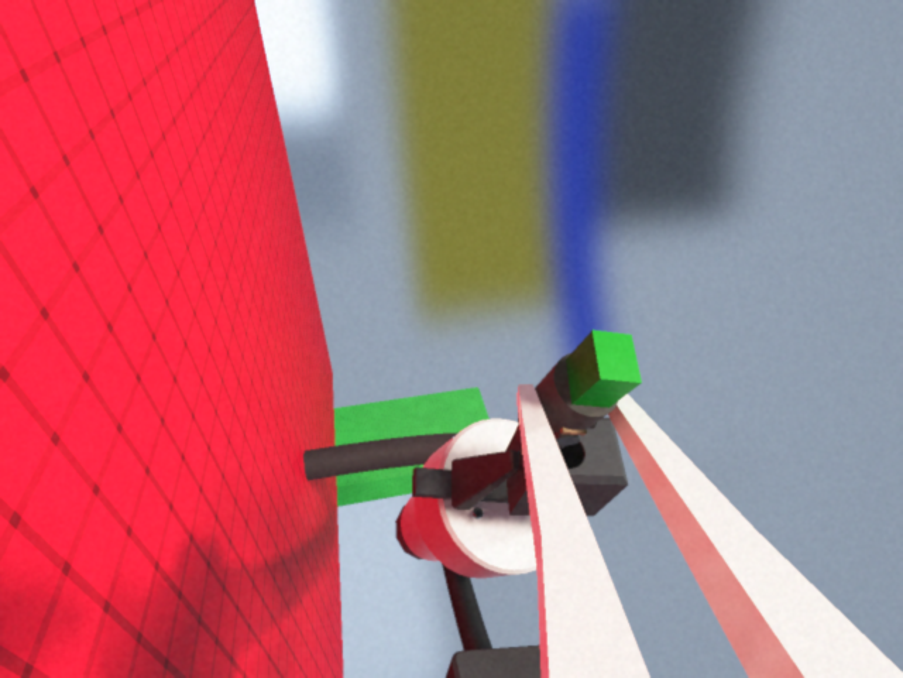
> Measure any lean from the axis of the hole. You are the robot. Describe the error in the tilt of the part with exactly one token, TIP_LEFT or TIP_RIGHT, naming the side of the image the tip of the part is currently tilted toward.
TIP_LEFT

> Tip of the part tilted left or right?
Left

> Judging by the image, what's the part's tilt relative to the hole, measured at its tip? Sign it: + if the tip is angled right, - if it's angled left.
-6°

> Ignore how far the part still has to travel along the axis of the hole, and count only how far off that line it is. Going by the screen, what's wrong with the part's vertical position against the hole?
It's high

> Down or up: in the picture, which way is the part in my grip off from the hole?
up

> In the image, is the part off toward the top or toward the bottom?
Top

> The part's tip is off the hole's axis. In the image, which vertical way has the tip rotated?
Up

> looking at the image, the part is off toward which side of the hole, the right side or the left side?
the left side

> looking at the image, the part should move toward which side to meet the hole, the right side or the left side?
the right side
